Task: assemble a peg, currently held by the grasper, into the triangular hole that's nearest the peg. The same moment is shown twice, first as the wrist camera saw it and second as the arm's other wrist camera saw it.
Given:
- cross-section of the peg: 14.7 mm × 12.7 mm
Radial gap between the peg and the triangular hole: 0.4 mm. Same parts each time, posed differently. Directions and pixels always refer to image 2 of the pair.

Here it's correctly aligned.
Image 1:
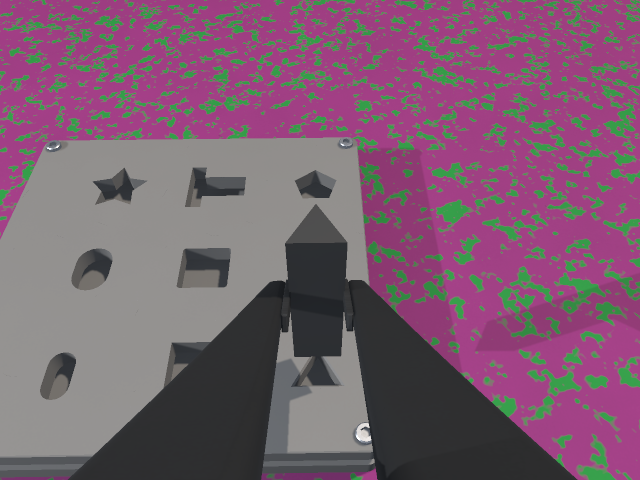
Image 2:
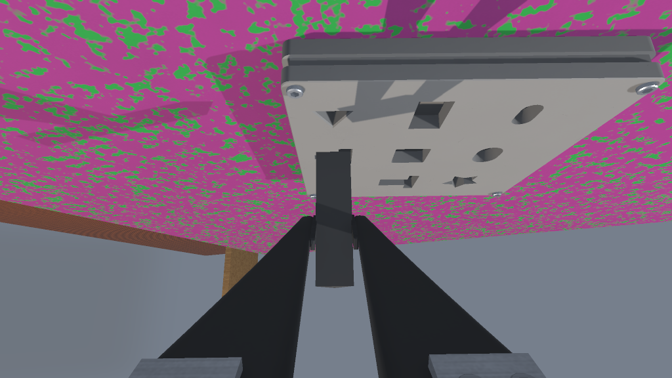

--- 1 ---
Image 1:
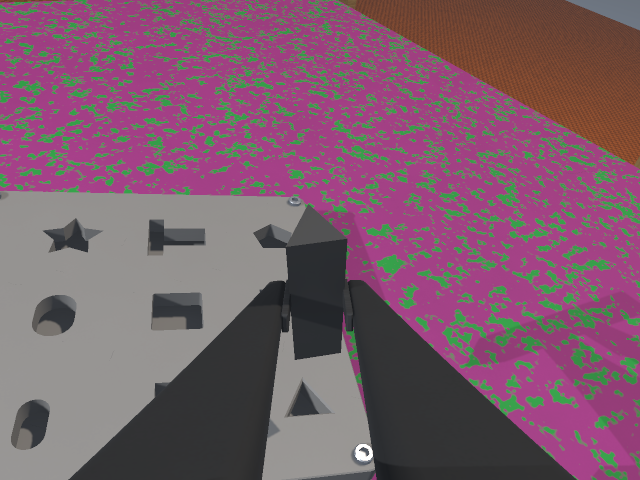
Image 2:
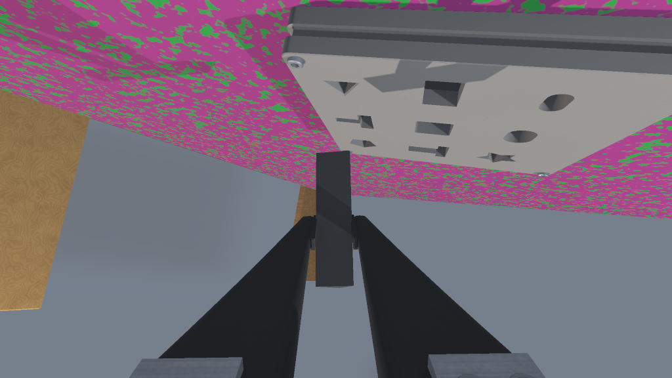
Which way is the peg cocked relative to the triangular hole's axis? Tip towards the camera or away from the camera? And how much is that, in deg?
11° away
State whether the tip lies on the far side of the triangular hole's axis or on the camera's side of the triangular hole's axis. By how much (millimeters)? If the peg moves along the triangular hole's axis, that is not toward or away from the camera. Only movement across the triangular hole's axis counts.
0.6 mm to the camera's side
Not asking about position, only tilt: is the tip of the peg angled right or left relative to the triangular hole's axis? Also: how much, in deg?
9° left
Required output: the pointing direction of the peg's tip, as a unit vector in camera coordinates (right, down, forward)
[-0.01, -0.95, 0.31]

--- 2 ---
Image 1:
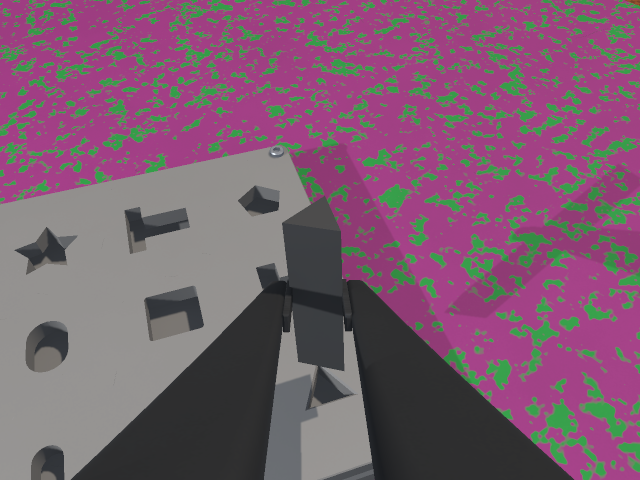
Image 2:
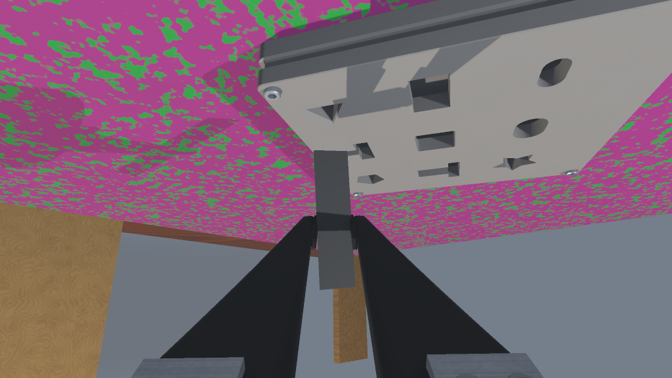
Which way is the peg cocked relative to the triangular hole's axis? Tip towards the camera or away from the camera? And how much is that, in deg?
9° towards
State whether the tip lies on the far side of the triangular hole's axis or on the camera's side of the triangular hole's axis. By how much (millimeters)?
2.2 mm to the far side
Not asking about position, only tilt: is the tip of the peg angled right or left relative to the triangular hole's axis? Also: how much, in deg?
2° left
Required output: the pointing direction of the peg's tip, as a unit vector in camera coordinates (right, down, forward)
[-0.05, -0.98, 0.17]
